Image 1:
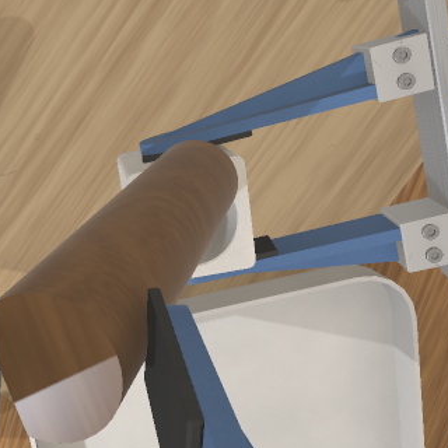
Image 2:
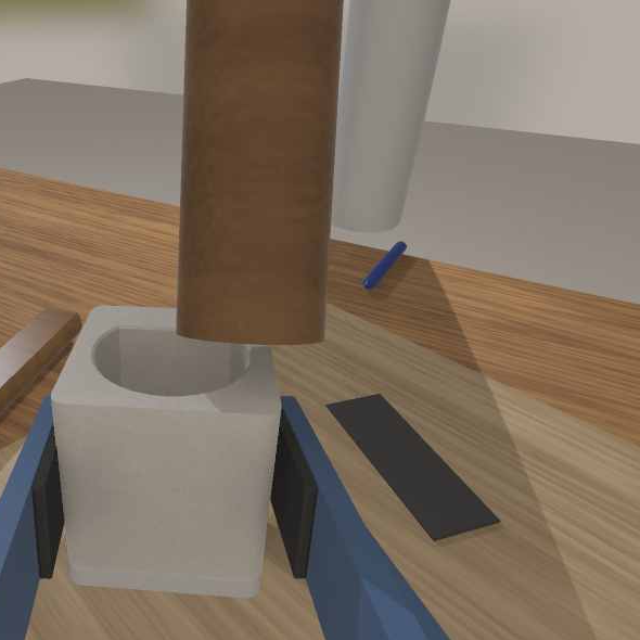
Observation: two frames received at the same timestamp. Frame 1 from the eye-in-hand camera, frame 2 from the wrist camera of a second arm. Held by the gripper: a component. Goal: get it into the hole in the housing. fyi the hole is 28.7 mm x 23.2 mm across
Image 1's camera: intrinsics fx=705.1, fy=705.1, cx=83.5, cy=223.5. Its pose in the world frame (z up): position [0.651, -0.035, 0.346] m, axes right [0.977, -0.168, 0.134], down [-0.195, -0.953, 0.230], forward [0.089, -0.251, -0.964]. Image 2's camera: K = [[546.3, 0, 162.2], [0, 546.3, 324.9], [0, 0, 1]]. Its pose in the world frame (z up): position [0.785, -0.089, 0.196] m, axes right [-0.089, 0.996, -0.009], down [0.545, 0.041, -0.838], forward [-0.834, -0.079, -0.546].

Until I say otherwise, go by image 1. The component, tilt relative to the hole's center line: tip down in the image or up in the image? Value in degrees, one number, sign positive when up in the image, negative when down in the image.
4

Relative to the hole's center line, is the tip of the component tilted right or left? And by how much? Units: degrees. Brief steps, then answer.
Tip at (195, 181)
50 mm back along its center line: (153, 233)
If it were straight, that would be at (234, 222)
The difference has a component of 77.3 px left
At about 4.22 px/mm, that's 77.3 / 4.22 = 18.3 mm
Its back end leans asin(18.3 / 50) = 21° that way, so its tip points right
=> 21 deg right

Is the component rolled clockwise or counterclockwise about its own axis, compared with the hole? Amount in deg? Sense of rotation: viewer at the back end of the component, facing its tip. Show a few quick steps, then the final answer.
Across its tip, its midline runs from (181, 142) to (209, 220)
Matched to the hole, that would run from (189, 140) to (200, 221)
So it's rolled about 12° counterclockwise
=> 12 deg counterclockwise

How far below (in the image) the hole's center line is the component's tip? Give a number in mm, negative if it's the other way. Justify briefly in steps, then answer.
Tip at (195, 181), hole at (192, 221)
Gap along the axis ≈ 4.7 mm
Pushed straight in, it lands at (192, 178)
Its miss has a component of 43.2 px up in the image
Scale that way ≈ 3.15 px/mm
Offset = 43.2 / 3.15 = 13.7 mm
=> -13.7
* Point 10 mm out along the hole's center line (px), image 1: (198, 230)
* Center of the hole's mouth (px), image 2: (171, 350)
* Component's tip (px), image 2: (248, 335)
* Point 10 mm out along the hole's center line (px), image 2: (172, 301)
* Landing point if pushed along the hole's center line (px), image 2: (246, 358)
